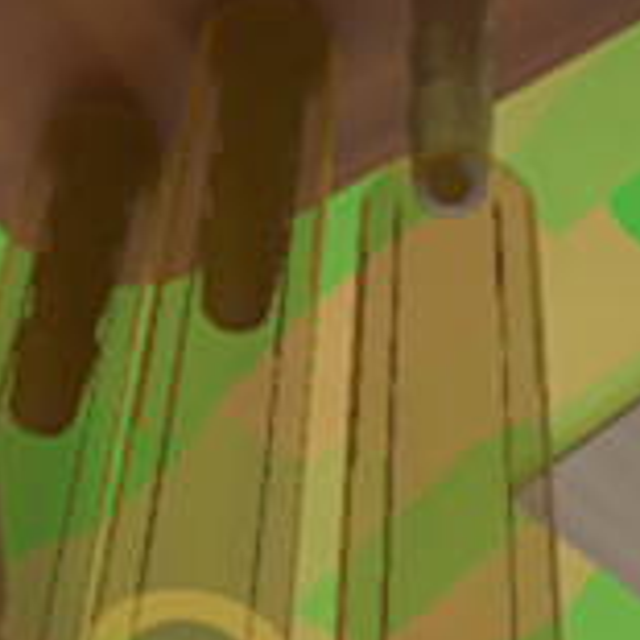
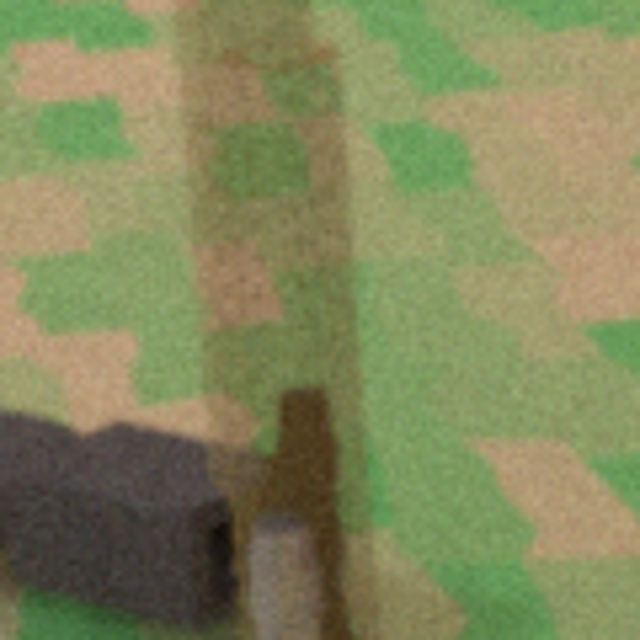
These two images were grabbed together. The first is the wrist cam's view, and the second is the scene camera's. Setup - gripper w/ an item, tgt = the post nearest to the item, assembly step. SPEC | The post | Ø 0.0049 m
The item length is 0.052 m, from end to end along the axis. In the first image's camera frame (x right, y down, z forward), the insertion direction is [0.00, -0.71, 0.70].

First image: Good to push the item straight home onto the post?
Yes. It's lined up and straight, so push it straight on.
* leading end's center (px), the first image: (448, 219)
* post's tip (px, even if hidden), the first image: (450, 186)
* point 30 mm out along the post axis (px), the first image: (450, 614)
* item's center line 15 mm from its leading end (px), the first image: (448, 416)
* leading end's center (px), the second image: (278, 482)
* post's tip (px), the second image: (280, 525)
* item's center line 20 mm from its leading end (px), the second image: (257, 196)
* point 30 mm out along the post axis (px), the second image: (247, 94)
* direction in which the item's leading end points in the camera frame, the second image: [0.09, 0.96, 0.26]
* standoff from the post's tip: 3 mm
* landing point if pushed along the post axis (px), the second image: (281, 524)
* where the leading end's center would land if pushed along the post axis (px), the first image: (448, 185)
